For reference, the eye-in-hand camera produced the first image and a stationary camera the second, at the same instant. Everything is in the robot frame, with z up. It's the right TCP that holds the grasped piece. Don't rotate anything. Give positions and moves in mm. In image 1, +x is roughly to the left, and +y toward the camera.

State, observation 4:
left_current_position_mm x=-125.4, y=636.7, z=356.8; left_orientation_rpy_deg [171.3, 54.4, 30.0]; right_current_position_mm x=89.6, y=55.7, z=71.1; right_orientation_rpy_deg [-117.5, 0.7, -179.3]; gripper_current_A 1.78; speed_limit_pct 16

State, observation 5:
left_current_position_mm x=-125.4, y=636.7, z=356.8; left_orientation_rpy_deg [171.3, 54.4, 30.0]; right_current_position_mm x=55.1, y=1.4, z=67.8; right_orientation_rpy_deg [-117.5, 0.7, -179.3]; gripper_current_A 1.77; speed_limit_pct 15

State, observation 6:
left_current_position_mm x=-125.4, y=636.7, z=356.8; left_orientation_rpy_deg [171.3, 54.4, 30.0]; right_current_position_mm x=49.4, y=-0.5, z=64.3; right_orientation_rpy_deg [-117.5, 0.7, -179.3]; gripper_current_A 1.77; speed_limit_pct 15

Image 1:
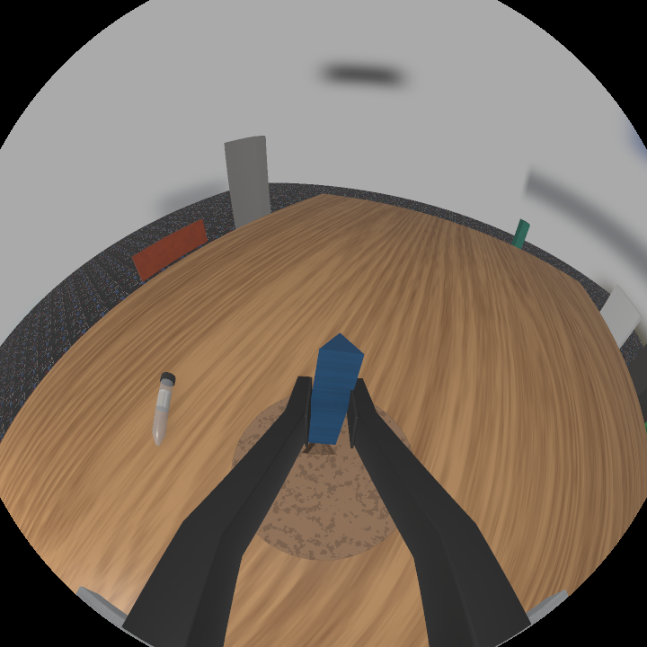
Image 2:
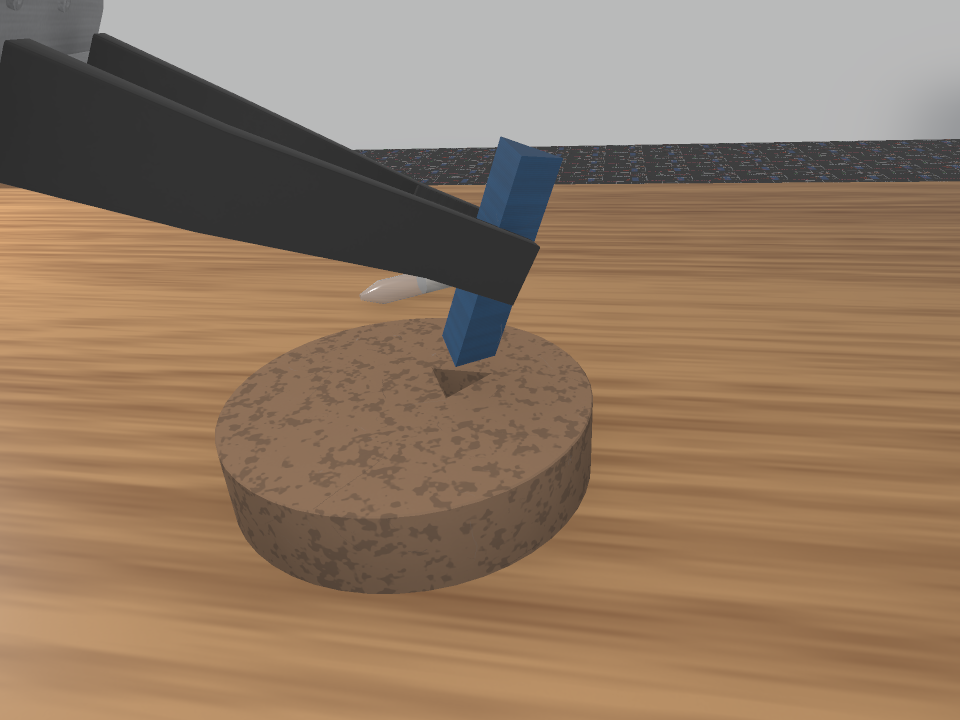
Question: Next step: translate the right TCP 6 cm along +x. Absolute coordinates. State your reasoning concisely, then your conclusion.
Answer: Now at x=49.4, y=-0.5, z=64.3
Move by x=60.0, y=0.0, z=0.0
x: 49.4 + 60.0 = 109.4
y: -0.5 + 0.0 = -0.5
z: 64.3 + 0.0 = 64.3
=> x=109.4, y=-0.5, z=64.3

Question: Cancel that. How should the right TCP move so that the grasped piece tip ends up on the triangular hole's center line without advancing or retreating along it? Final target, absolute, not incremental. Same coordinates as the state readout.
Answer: x=49.4, y=2.3, z=64.3
